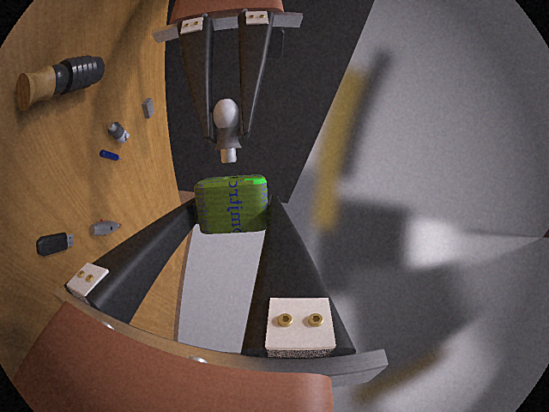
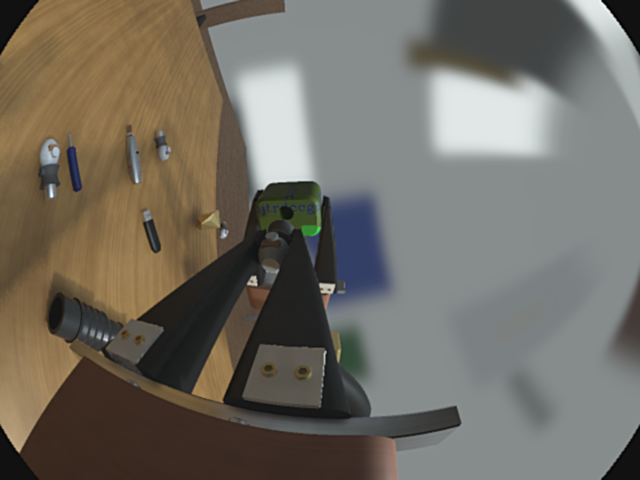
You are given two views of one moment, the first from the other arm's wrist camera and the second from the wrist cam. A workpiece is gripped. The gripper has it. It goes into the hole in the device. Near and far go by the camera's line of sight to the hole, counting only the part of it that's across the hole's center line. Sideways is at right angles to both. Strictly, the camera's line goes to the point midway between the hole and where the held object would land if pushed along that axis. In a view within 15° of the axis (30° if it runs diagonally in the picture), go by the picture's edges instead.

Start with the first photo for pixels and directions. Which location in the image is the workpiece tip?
(229, 162)
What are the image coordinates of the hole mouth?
(230, 177)
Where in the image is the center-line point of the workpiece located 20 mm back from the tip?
(227, 133)
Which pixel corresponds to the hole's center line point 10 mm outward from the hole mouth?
(229, 163)
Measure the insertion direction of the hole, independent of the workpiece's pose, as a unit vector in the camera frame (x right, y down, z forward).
[0.03, 0.96, 0.27]
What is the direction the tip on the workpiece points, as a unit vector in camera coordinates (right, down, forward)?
[0.05, 0.96, 0.26]
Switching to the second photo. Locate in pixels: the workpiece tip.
(284, 225)
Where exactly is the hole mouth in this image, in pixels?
(285, 213)
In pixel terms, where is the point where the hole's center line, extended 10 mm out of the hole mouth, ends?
(283, 220)
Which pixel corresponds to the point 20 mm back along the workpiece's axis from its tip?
(278, 241)
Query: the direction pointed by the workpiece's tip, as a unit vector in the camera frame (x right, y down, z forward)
[0.04, -0.56, 0.83]
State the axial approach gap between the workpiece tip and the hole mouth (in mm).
11.2
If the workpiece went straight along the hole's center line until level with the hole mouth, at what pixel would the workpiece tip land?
(286, 217)
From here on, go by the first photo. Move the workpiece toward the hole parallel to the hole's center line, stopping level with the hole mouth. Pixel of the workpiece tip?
(230, 178)
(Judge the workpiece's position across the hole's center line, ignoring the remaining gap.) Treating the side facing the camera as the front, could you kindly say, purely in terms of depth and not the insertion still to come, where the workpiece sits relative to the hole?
In front of it
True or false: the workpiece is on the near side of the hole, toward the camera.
True
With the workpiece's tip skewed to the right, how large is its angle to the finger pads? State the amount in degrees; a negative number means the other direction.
-1.3
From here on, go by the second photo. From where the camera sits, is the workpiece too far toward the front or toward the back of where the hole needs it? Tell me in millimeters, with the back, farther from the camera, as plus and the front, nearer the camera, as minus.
+3.2 mm
